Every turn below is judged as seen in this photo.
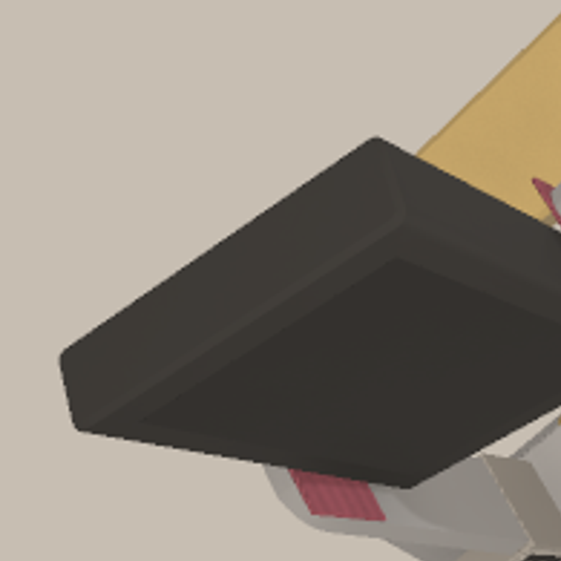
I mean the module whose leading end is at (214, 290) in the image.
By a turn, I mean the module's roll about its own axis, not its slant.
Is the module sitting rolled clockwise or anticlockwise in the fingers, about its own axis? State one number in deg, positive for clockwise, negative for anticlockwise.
+12

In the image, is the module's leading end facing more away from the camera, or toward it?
toward

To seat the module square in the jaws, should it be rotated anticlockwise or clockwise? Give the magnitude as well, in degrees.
anticlockwise, 12 deg
